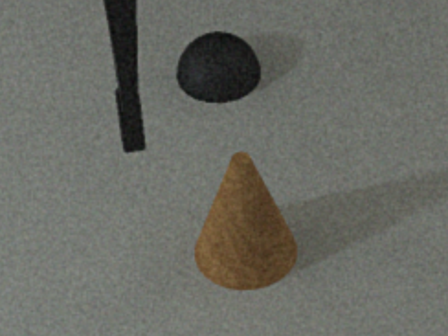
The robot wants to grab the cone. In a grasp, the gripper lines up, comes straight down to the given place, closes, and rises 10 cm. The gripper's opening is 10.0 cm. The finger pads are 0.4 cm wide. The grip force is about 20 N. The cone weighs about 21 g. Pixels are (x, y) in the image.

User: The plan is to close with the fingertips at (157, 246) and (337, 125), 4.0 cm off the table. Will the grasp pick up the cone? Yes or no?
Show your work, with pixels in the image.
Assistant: Way in: clear.
The fingers overlap it by 1.5 cm from their tips.
Width at the pads: 1.6 cm
Once gripped, the pads press on it about 20° from head-on.
Weight: about 21 g
Center of mass: (244, 225), 0.2 cm horizontally from the middle of where it's gripped
The pads can hold that.
Answer: Yes
